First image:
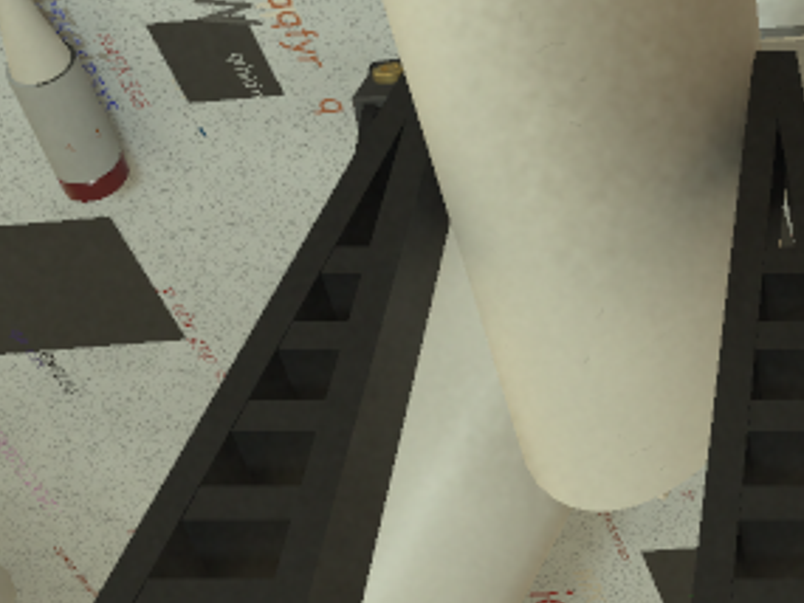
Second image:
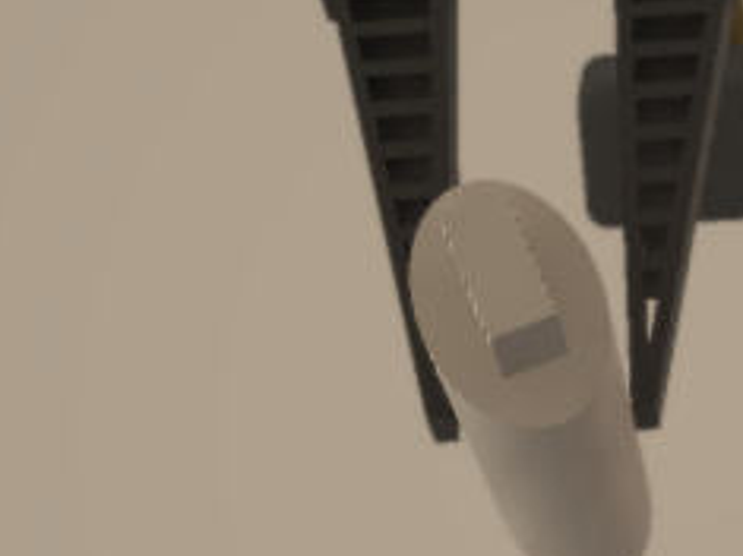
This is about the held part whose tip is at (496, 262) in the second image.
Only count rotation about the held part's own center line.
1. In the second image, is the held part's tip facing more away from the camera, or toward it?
toward

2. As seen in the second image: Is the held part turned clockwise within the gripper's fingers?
no

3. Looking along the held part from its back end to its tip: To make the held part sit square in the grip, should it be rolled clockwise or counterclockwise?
counterclockwise
